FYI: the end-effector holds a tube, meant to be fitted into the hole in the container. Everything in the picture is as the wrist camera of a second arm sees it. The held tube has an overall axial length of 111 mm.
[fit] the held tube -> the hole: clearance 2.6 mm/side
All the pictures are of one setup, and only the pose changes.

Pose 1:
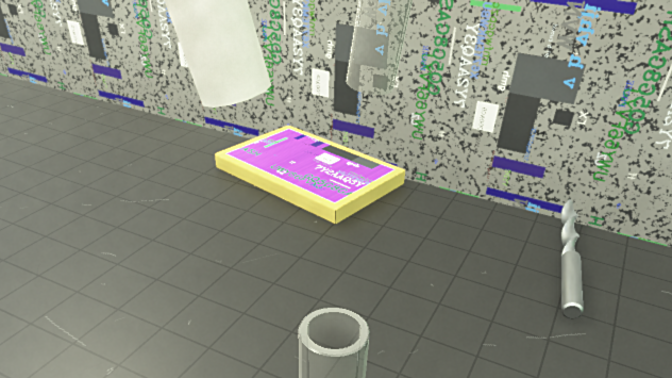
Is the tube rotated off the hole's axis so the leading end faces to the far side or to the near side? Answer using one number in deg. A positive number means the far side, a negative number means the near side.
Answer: 4.0

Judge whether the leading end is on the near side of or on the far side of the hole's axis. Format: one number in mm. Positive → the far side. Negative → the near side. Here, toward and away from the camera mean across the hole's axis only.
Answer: 0

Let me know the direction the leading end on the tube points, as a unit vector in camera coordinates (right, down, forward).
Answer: [-0.14, 0.73, 0.67]

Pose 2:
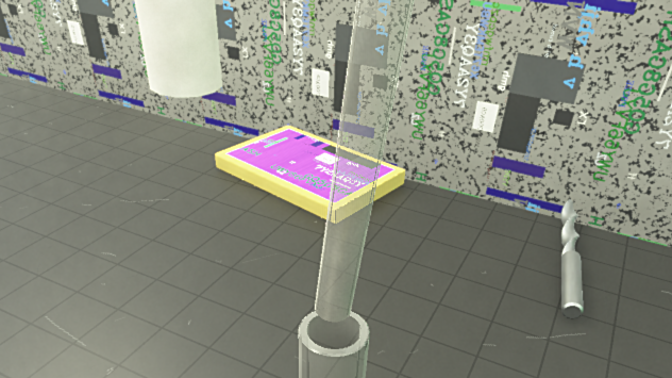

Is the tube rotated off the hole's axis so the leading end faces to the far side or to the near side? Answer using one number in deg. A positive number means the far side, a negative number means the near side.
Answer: 4.8

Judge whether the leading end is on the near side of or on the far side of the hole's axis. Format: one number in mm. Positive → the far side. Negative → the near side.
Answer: -2

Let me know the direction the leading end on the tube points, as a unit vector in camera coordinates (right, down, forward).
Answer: [-0.13, 0.72, 0.68]

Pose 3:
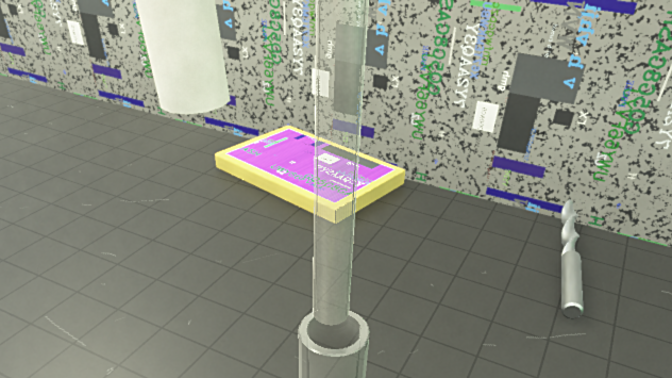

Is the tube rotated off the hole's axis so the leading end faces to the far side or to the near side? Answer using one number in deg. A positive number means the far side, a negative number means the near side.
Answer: -0.1

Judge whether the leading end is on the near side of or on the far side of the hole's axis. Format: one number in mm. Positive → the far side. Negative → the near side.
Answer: -1

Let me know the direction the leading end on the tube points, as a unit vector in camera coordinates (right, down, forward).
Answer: [-0.04, 0.79, 0.62]

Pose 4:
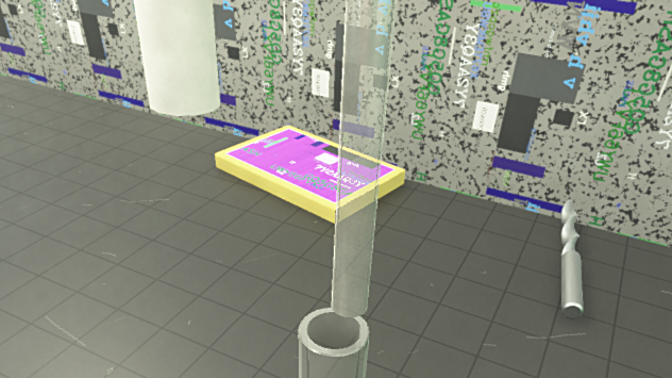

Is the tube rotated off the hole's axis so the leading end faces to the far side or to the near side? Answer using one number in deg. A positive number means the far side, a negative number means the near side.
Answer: -3.0

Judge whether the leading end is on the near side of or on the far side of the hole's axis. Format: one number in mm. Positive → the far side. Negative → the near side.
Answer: 0

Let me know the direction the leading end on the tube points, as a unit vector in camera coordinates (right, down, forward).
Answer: [-0.05, 0.82, 0.58]

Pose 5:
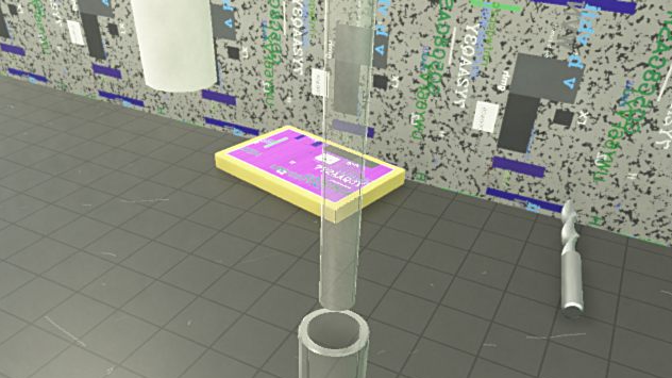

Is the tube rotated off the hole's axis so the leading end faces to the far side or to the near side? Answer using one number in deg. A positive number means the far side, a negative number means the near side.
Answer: 0.0

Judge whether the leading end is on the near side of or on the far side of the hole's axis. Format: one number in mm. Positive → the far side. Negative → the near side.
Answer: 2

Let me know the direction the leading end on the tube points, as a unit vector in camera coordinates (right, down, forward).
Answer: [-0.04, 0.78, 0.62]

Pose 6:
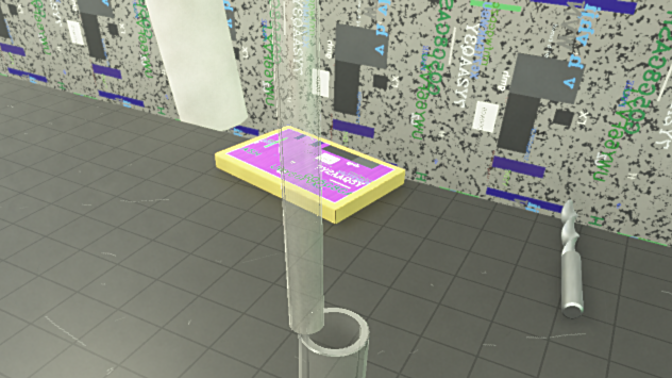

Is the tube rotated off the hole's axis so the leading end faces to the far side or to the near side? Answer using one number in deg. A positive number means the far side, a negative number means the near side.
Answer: -4.8

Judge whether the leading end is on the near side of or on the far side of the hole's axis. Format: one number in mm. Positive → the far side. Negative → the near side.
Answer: 2

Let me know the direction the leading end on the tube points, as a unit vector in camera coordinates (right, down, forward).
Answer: [0.00, 0.83, 0.55]

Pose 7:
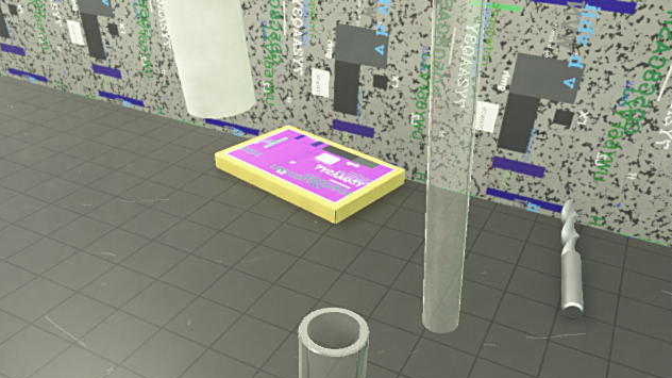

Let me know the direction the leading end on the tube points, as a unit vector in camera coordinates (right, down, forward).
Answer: [0.07, 0.79, 0.61]

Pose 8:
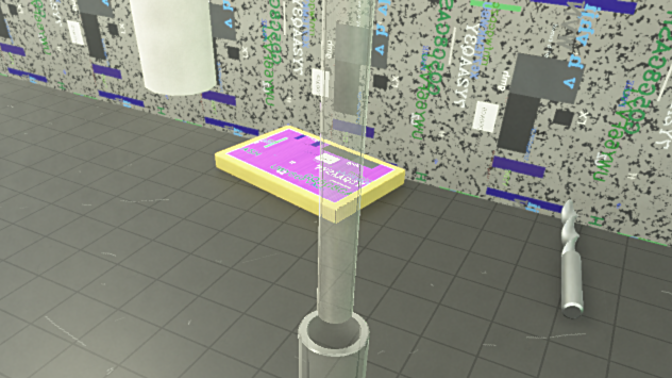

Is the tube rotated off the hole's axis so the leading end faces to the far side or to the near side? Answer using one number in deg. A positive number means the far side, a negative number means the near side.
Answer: 0.0

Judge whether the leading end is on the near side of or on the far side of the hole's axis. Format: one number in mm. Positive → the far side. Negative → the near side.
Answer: 0

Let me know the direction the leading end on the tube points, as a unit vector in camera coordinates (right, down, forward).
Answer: [-0.04, 0.78, 0.62]
